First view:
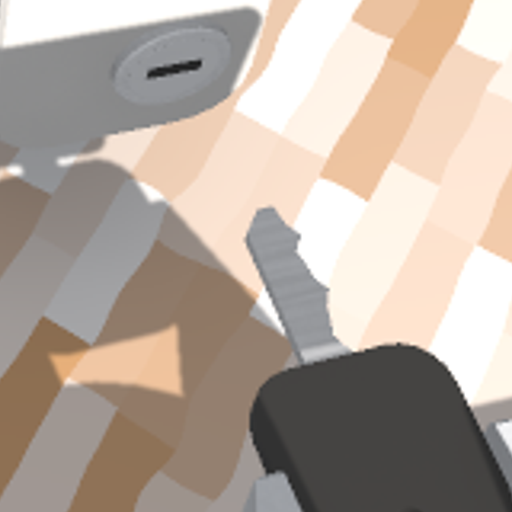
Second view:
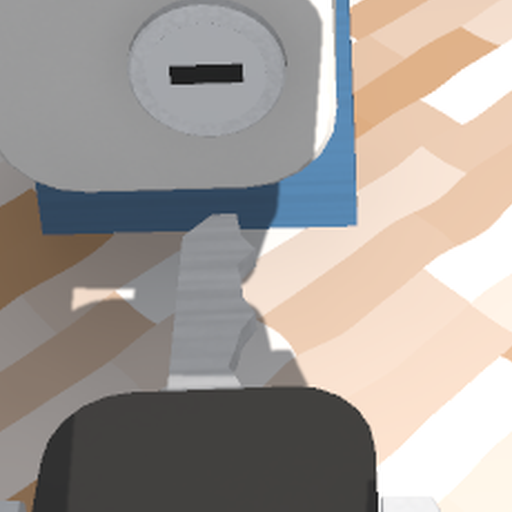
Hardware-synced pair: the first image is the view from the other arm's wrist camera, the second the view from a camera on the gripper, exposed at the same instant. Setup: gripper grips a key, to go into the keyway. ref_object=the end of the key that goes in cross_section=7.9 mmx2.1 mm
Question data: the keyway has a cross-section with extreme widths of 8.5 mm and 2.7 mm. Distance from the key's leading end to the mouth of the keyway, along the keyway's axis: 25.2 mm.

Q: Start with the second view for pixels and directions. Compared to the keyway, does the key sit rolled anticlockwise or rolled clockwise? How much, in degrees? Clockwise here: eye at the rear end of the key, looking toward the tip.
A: 0 deg
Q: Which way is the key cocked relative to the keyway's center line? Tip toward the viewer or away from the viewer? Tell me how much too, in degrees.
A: Away, 1 deg
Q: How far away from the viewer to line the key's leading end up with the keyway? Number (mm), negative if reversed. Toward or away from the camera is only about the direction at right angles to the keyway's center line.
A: +1
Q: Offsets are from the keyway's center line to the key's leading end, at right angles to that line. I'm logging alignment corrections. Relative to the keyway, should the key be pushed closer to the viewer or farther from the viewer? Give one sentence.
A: It should be pushed farther from the viewer.
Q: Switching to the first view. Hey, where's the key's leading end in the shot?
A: (263, 211)
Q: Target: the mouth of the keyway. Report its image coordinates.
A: (174, 68)
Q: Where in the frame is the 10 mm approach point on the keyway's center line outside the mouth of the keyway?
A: (198, 126)
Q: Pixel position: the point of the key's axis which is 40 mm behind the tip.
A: (392, 492)
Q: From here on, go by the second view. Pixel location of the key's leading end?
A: (224, 222)
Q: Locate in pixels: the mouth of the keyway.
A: (206, 74)
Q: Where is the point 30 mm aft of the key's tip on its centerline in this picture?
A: (208, 474)
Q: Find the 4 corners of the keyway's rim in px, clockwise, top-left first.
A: (168, 65), (242, 63), (243, 82), (170, 84)
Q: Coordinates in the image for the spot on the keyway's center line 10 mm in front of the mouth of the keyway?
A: (199, 129)
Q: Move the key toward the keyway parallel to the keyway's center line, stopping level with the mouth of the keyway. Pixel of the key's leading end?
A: (238, 69)
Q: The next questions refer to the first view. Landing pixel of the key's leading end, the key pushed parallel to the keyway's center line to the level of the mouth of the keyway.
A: (198, 62)
